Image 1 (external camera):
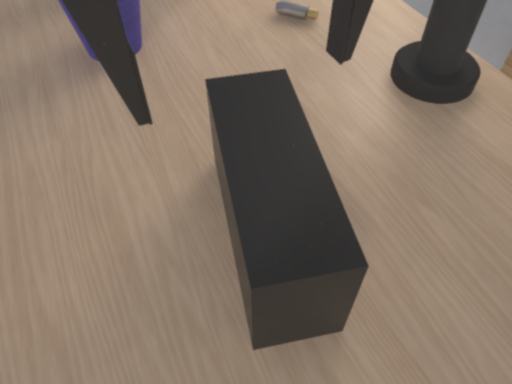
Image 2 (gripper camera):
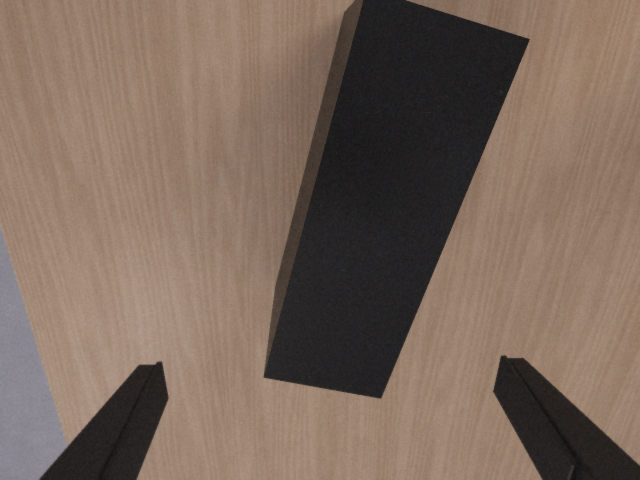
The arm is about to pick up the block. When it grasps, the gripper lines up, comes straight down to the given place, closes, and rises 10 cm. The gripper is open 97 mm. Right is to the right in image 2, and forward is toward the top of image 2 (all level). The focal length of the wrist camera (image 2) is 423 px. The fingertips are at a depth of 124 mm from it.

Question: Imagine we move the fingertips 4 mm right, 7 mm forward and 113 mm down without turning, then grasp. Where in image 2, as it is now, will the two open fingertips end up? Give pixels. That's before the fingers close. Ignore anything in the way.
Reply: [235, 219] and [417, 217]

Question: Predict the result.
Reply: A finger hits the block on the way in.

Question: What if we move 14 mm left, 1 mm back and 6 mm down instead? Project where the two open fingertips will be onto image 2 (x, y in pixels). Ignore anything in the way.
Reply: [124, 370] and [441, 364]
